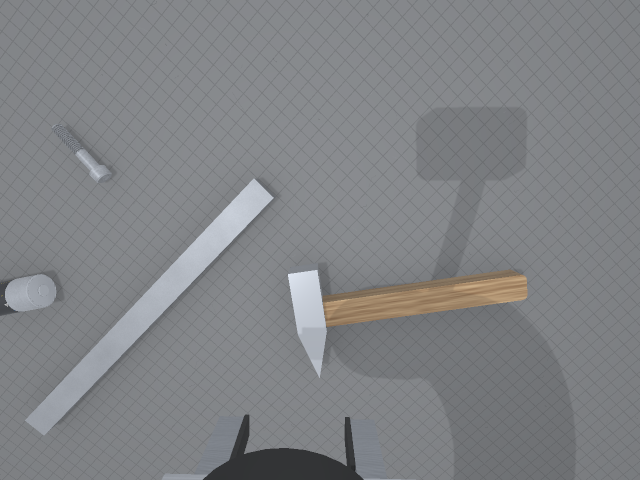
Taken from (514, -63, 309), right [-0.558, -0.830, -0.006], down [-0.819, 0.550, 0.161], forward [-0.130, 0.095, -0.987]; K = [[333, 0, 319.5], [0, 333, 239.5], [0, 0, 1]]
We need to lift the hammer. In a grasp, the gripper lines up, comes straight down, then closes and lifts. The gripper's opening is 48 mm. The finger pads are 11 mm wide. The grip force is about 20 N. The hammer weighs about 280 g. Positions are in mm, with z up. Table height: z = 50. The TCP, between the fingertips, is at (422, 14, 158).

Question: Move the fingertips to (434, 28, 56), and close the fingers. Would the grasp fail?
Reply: Yes

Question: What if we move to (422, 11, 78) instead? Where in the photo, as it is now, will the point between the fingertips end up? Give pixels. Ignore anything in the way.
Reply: (309, 346)

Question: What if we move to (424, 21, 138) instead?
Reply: (287, 404)

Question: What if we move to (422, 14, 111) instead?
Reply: (302, 373)

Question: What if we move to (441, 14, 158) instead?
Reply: (276, 397)

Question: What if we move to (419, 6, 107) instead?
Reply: (315, 367)

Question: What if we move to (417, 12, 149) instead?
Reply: (307, 418)
